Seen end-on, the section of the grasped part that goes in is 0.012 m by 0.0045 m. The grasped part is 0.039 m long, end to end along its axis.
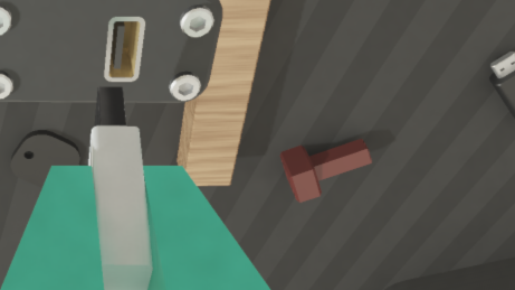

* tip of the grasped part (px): (107, 109)
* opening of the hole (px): (124, 50)
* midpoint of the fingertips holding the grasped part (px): (113, 190)
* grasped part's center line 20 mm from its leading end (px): (113, 196)
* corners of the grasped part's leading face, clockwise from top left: (97, 85), (123, 85), (117, 131), (93, 130)
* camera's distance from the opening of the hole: 13.9 cm
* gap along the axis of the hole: 1.62 cm
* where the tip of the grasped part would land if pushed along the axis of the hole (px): (101, 63)
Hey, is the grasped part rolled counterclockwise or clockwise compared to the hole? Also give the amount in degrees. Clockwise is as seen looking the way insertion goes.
1° counterclockwise
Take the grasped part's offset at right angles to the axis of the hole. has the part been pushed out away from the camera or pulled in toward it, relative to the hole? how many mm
pushed out away from the camera, 1.9 mm
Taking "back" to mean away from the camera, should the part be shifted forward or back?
forward
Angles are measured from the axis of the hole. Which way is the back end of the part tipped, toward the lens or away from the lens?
Away from the lens
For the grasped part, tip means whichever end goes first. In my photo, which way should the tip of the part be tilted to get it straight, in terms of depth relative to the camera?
Away from the camera
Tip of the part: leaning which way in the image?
Right
